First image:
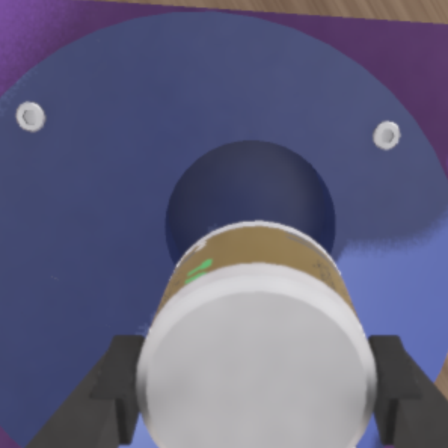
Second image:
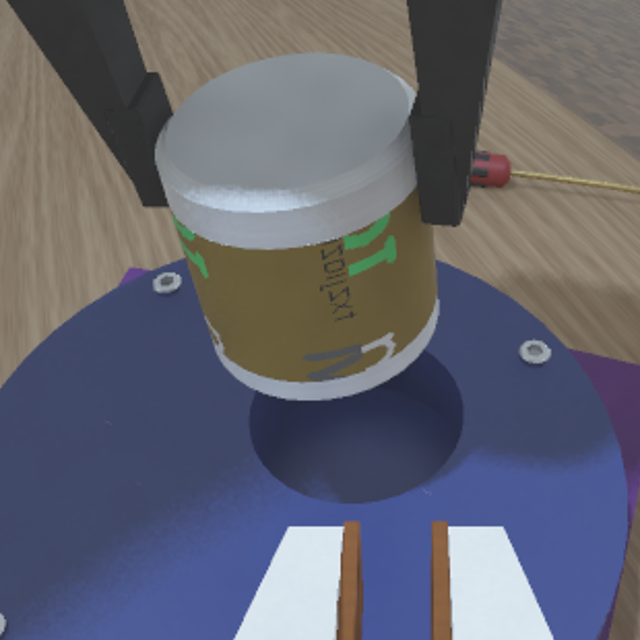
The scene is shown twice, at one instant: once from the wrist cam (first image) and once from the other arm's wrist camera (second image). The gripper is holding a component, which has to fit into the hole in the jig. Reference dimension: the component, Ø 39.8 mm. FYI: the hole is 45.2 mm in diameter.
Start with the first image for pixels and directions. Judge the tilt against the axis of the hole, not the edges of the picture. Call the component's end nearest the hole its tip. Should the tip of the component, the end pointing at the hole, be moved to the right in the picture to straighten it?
No
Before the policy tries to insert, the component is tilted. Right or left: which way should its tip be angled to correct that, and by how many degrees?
Left, 3.7 degrees
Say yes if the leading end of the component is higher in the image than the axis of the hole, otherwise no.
No
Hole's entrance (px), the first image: x=251, y=230
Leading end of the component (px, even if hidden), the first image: x=256, y=309
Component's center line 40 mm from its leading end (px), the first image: x=256, y=385
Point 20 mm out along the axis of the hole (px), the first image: x=255, y=249
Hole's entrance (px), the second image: x=355, y=413
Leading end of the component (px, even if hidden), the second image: x=325, y=321
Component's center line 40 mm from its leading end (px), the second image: x=289, y=138
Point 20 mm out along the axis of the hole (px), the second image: x=350, y=351
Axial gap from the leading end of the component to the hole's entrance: 38.0 mm
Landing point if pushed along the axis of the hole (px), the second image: x=340, y=445
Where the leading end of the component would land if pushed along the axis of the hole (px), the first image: x=247, y=262
